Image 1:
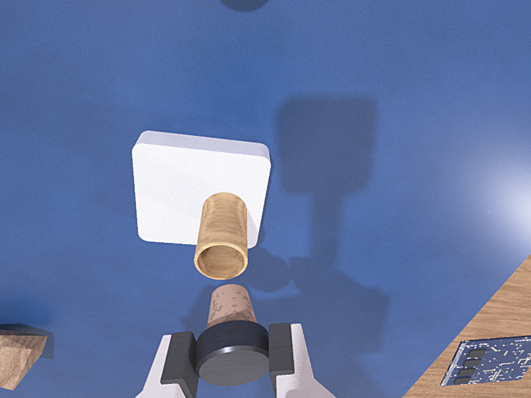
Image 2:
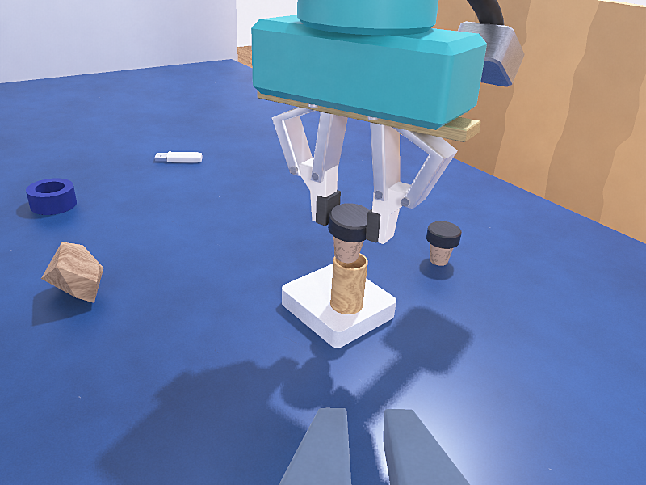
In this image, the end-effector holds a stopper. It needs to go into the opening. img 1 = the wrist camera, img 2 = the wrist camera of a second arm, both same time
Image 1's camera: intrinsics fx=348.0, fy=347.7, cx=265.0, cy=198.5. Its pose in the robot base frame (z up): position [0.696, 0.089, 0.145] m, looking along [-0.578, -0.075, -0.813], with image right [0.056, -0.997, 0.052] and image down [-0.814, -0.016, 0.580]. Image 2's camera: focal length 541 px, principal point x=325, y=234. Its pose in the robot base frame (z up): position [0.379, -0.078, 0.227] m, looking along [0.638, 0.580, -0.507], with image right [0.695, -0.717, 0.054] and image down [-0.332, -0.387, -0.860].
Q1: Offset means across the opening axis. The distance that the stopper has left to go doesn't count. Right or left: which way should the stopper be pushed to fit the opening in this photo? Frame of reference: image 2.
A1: It should be pushed to the right.
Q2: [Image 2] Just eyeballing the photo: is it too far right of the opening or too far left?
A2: It's too far left.
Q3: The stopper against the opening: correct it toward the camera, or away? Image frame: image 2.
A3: away
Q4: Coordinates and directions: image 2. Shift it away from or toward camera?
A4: Away
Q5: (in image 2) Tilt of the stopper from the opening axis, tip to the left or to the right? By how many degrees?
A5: left, 3°
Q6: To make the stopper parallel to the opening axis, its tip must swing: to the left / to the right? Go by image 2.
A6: right
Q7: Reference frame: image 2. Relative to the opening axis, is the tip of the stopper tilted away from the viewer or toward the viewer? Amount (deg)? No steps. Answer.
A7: away, 5°
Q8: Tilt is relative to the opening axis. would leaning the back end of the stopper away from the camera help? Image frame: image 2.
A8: yes
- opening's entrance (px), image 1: x=221, y=262
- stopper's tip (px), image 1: x=229, y=295
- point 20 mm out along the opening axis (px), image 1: x=218, y=304
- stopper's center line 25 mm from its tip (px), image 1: x=234, y=357
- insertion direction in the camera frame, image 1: [-0.05, -0.58, 0.81]
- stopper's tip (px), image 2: x=346, y=255
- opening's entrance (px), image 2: x=350, y=260
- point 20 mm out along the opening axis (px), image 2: x=353, y=231
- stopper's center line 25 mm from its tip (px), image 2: x=351, y=220
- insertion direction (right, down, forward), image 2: [-0.05, 0.86, 0.51]
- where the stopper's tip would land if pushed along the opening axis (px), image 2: x=345, y=268
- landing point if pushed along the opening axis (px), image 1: x=230, y=278
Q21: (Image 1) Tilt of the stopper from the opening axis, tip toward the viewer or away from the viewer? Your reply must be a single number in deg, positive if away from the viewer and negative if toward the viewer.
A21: -2
